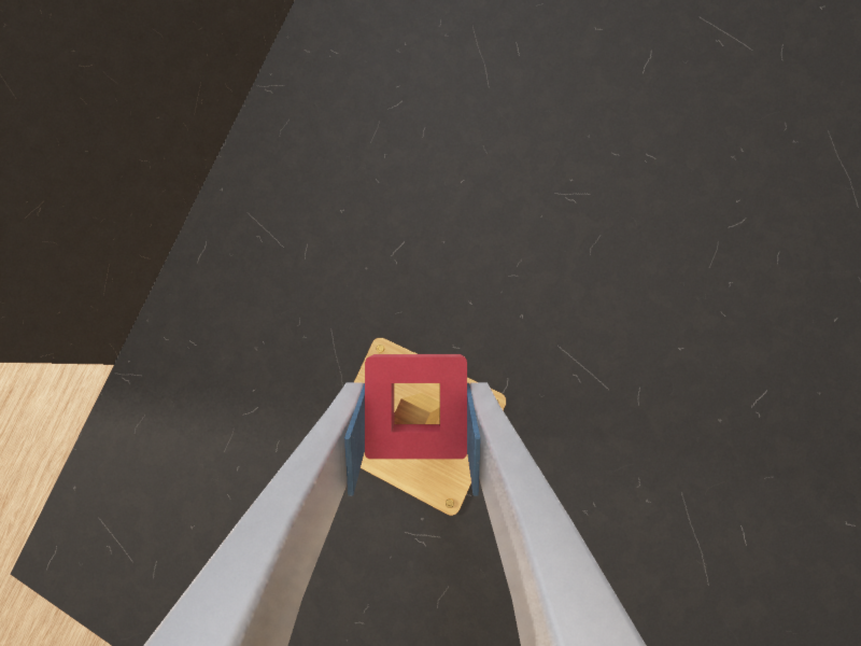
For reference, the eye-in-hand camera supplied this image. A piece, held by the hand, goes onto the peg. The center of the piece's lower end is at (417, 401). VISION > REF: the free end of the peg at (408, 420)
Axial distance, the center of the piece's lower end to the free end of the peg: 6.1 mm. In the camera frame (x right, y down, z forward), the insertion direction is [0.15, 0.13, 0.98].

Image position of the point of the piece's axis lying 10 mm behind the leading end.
(416, 406)

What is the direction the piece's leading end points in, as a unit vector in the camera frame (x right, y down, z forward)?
[0.00, 0.02, 1.00]

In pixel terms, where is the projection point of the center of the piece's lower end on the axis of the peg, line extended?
(405, 422)

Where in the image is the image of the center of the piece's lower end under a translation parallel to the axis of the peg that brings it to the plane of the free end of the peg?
(419, 400)

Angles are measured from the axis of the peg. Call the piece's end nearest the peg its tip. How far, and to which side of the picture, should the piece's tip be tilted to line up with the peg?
8° to the right

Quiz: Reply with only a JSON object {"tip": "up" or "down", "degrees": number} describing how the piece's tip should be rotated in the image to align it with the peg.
{"tip": "down", "degrees": 6}

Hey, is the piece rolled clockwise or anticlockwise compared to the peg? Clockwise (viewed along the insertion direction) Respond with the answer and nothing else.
anticlockwise

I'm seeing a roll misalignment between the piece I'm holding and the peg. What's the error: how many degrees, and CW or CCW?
24° CCW

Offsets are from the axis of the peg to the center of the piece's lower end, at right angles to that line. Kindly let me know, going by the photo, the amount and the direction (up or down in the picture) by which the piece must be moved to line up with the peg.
Down, 8 mm

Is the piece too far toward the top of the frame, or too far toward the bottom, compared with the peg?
Too far toward the top
